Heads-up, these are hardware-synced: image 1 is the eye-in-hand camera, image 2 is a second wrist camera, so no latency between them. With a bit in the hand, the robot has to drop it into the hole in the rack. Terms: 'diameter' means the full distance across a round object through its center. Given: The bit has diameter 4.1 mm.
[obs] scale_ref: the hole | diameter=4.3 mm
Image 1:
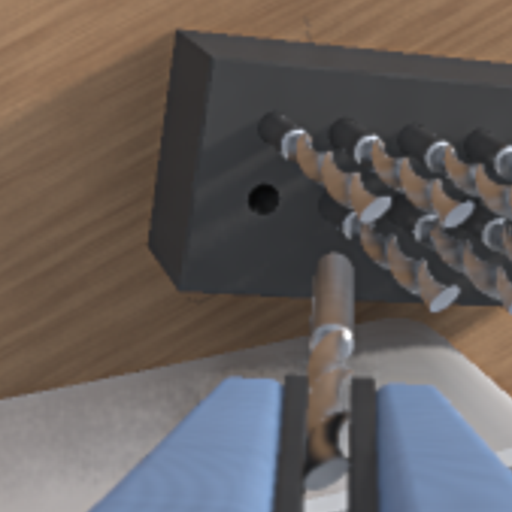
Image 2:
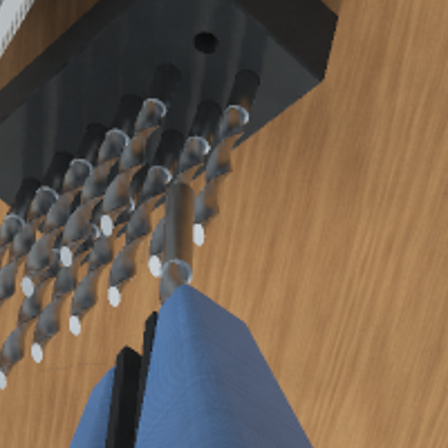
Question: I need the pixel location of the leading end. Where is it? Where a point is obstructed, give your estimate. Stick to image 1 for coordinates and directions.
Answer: [333, 270]
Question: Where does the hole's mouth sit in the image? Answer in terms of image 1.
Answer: [263, 199]
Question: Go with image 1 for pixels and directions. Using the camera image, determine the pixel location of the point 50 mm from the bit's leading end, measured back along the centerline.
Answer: [327, 458]
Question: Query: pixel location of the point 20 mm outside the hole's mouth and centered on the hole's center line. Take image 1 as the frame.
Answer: [308, 243]
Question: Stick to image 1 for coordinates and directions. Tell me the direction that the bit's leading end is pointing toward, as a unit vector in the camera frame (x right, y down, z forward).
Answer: [-0.02, -0.16, 0.99]
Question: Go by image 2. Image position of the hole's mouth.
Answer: [205, 42]
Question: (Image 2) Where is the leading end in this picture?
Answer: [180, 194]
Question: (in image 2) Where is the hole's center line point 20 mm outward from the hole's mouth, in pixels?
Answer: [179, 111]
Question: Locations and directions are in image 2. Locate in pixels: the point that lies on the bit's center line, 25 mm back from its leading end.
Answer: [176, 279]
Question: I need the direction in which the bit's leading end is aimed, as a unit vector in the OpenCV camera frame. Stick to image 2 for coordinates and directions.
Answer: [0.01, -0.25, 0.97]
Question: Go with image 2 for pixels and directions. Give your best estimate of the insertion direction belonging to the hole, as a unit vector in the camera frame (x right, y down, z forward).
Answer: [0.21, -0.48, 0.85]
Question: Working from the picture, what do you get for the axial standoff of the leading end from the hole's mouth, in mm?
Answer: 40.7 mm
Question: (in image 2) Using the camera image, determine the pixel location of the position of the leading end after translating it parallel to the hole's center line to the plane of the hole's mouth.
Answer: [234, 40]
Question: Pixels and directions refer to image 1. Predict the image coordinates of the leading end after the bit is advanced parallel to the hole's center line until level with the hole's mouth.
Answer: [237, 176]
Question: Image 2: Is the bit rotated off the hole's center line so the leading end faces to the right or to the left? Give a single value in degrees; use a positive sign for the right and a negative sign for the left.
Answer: -6.4
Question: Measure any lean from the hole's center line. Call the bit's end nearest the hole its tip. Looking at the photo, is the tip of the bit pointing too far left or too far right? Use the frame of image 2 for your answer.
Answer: It's pointing too far left.
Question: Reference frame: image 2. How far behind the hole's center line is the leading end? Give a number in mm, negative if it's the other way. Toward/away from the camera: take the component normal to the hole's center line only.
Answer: -2.4
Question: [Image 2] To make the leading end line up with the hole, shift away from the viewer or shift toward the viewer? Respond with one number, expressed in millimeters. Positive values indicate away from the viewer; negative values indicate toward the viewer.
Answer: 2.4
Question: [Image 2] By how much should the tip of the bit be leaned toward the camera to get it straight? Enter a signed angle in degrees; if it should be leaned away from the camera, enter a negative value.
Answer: 17.4°
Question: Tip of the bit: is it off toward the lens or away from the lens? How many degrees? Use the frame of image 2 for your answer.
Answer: Away from the lens, 17.4°
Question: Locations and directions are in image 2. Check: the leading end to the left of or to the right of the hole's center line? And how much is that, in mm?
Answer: right, 4.3 mm
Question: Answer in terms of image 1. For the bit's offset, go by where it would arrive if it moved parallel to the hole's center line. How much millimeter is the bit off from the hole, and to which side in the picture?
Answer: 3.5 mm to the left
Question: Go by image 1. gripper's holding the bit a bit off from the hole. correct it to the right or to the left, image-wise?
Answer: to the right
